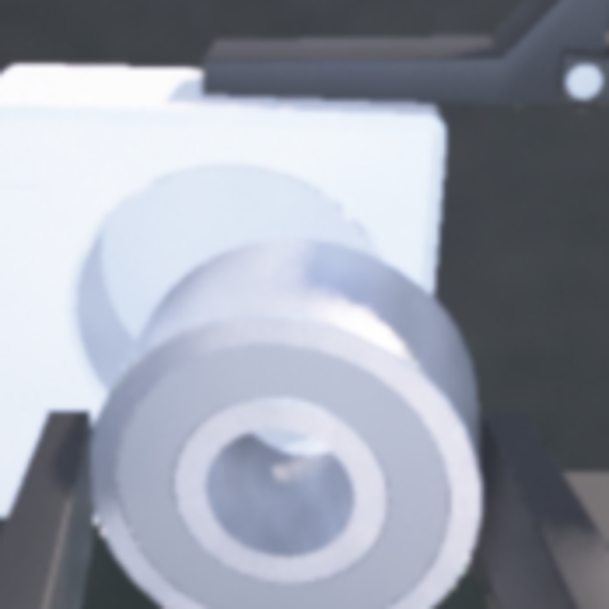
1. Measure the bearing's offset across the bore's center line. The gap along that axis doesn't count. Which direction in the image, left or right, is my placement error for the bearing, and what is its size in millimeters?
Right, 11.1 mm
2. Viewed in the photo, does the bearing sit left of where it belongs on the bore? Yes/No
No
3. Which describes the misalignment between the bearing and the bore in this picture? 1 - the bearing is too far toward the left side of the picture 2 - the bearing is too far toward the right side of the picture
2
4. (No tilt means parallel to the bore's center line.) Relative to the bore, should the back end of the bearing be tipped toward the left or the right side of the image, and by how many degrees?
Toward the right side, 5 degrees
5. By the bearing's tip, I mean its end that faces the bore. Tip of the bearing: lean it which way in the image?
Left
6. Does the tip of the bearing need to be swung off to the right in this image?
No.
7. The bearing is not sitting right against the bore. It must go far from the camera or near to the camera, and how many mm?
Near to the camera, by 2.6 mm.
